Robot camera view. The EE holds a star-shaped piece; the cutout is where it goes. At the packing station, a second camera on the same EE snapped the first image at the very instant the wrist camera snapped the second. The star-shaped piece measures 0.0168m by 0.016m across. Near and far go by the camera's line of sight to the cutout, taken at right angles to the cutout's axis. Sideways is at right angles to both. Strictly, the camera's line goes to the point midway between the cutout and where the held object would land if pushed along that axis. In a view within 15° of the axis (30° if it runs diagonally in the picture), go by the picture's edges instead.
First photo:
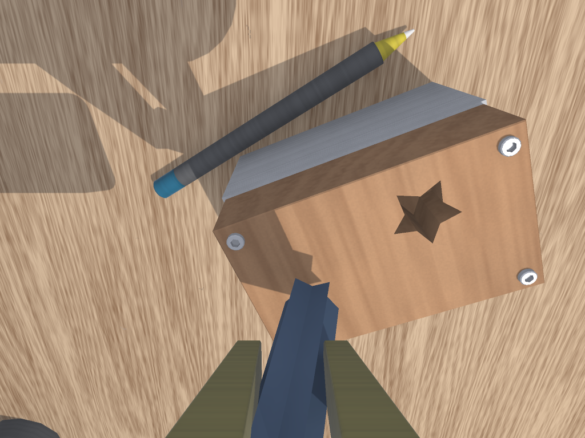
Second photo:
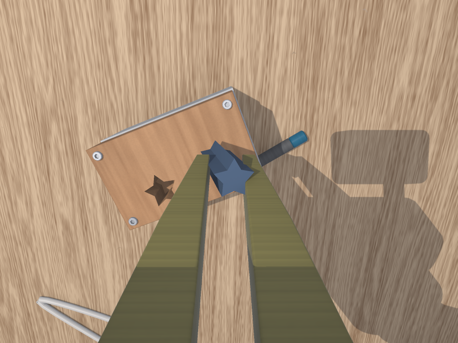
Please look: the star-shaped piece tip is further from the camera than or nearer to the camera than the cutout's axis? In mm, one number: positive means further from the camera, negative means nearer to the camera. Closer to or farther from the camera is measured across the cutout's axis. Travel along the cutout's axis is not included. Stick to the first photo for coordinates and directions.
+11.2

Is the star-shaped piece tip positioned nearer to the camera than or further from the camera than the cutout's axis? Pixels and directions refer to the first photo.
Further

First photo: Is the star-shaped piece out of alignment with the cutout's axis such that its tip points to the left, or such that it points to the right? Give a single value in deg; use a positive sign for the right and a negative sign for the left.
+11

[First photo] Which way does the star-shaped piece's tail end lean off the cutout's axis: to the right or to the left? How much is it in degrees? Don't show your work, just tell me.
11 degrees left

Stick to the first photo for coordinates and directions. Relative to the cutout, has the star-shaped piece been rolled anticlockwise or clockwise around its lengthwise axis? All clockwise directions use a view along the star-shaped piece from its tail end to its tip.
Clockwise

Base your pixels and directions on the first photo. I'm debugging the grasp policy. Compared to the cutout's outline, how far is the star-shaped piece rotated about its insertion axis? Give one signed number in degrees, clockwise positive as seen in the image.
21°

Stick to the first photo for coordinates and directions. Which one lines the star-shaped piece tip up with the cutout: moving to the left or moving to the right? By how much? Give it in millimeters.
40.4 mm right

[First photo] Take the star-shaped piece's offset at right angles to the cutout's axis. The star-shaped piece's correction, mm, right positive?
40.4 mm
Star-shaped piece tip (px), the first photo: [311, 298]
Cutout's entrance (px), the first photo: [425, 213]
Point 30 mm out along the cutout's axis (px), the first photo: [466, 270]
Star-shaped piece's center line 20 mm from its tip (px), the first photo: [301, 348]
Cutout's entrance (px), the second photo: [161, 190]
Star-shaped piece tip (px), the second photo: [215, 155]
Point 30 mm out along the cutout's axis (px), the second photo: [150, 211]
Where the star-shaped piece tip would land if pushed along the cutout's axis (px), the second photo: [215, 151]
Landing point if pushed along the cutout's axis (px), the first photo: [310, 281]

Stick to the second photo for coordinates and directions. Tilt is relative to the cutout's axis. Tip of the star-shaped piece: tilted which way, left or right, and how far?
9° to the left
